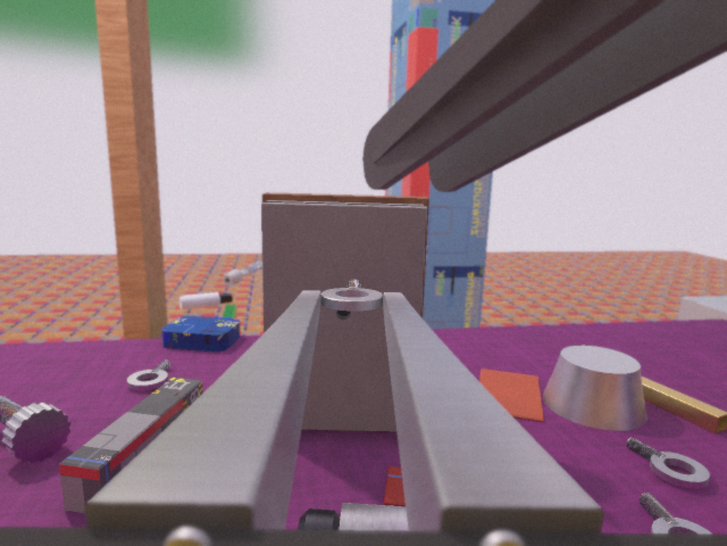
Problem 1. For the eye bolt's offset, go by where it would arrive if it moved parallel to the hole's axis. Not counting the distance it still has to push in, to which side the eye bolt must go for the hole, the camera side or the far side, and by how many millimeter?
To the far side, 21 mm.
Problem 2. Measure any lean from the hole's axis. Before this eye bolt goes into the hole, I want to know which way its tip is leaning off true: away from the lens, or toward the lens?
Away from the lens
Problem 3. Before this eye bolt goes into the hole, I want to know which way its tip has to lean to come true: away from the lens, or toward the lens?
Toward the lens
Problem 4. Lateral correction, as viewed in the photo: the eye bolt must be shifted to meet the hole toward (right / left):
Left
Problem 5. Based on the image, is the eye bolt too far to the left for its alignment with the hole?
No
